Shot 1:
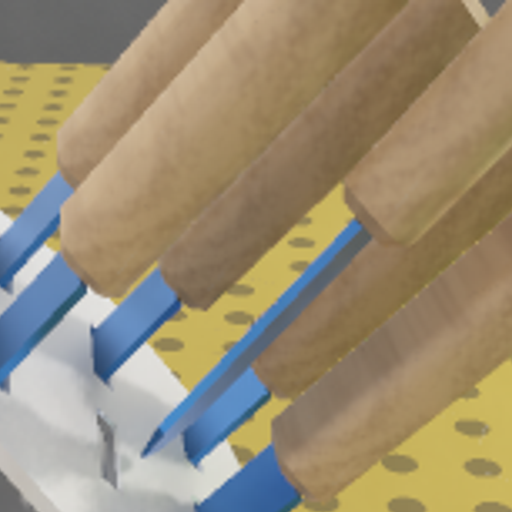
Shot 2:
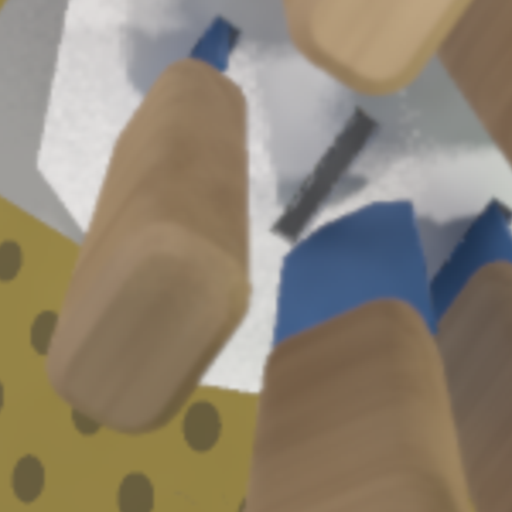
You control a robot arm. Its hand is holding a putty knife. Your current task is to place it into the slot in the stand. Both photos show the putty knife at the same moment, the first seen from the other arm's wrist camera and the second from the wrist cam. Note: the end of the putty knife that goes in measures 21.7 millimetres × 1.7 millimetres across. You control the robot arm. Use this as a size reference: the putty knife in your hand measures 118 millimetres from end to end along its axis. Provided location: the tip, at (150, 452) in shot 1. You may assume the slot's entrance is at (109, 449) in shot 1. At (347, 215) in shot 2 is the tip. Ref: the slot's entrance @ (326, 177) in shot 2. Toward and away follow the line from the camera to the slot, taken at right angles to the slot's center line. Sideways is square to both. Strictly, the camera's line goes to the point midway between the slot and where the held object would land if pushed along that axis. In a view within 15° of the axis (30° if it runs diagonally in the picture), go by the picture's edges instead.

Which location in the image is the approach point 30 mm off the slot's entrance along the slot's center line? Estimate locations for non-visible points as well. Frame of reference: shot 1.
(234, 332)
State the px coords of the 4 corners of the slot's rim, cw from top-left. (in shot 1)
(98, 410), (114, 424), (121, 492), (104, 477)
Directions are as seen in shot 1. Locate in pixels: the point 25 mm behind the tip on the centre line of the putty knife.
(249, 349)
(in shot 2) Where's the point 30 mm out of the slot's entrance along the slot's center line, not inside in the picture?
(342, 250)
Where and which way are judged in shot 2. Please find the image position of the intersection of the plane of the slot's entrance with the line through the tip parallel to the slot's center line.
(345, 203)
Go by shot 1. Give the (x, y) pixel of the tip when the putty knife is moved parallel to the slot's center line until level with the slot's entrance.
(129, 472)
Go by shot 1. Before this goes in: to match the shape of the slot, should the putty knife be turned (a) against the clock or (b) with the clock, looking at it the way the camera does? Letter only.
a
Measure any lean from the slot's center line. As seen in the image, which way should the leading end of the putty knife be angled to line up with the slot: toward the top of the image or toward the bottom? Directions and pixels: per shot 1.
top
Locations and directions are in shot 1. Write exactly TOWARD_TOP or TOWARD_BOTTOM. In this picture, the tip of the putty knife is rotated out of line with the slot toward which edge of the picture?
TOWARD_BOTTOM
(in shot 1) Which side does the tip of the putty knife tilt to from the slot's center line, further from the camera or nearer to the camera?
Further
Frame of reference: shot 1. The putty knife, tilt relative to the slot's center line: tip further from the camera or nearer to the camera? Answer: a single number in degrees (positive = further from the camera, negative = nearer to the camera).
2.9
